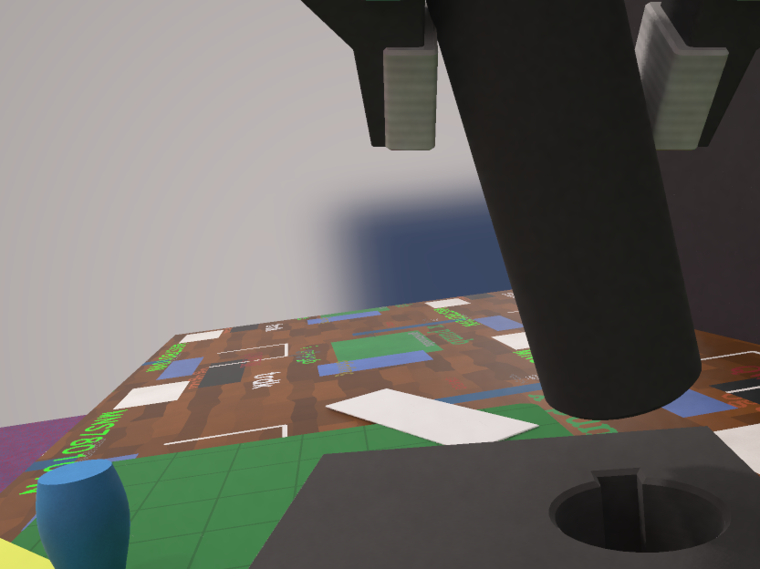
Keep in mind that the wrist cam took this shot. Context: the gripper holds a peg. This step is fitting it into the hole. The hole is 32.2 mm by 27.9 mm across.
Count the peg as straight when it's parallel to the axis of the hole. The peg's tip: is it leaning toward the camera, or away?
away
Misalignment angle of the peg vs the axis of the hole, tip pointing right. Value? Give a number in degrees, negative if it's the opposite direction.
9
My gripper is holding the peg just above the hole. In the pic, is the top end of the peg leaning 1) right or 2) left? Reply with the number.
2
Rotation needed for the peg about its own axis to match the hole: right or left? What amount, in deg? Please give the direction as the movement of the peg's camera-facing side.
Left, 6°
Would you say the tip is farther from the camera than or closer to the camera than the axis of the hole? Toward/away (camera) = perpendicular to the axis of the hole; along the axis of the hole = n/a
Farther
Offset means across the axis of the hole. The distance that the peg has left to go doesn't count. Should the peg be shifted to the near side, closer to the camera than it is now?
Yes
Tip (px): (620, 382)
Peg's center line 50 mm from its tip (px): (548, 101)
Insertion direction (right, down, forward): [0.11, 0.98, 0.15]
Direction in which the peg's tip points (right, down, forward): [0.32, 0.90, 0.31]
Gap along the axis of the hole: 21.3 mm
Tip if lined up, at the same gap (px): (628, 391)
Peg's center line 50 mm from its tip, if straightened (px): (600, 91)
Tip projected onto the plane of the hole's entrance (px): (628, 495)
